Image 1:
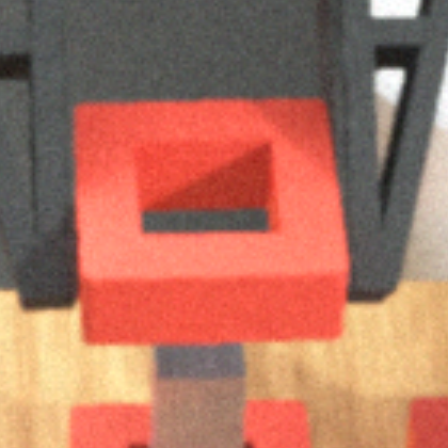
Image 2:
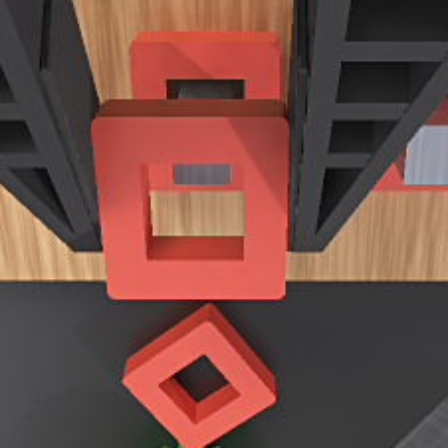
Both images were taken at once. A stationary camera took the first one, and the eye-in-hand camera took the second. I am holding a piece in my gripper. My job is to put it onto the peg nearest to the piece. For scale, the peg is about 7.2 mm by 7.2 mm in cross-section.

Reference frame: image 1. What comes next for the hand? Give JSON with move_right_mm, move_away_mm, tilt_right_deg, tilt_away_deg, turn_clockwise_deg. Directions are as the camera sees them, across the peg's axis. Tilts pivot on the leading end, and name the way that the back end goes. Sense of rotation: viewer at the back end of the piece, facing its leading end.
{"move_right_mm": -0.2, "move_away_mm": 0.7, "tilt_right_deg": 0, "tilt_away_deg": 0, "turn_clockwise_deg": 0}
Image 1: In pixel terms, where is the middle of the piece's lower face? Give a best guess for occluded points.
[204, 256]
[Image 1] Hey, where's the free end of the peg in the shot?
[199, 347]
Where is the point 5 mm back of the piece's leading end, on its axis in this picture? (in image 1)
[205, 209]
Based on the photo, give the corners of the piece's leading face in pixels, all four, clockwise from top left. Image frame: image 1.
[71, 173], [321, 167], [344, 343], [81, 349]
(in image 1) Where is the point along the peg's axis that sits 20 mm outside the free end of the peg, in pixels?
[205, 163]
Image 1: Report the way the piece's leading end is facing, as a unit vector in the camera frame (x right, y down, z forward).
[0.03, 0.76, 0.64]
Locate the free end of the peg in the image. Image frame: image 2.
[200, 155]
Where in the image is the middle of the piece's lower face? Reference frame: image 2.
[197, 190]
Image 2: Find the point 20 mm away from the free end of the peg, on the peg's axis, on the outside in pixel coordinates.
[191, 212]
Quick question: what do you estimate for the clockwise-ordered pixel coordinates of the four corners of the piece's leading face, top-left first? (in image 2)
[100, 98], [287, 98], [283, 272], [116, 272]
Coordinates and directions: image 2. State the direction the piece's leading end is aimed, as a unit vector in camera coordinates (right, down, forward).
[0.00, -0.56, 0.83]
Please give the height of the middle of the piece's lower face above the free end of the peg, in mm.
11
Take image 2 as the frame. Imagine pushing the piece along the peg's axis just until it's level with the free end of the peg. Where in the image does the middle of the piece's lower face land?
[201, 161]
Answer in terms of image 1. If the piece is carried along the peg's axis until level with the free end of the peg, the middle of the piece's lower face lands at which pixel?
[201, 353]
